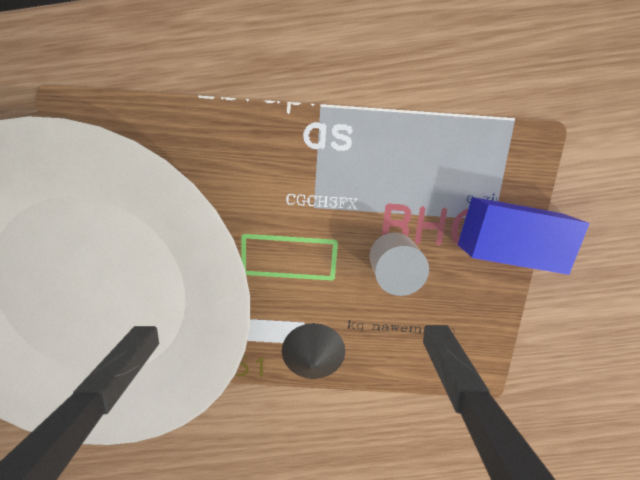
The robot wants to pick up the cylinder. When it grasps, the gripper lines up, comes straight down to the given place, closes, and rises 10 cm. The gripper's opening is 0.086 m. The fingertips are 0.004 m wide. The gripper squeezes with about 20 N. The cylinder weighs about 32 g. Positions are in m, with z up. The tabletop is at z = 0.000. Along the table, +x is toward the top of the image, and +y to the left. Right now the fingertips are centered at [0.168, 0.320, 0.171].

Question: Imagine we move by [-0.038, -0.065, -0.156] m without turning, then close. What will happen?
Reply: It's held firmly, and lifts cleanly.
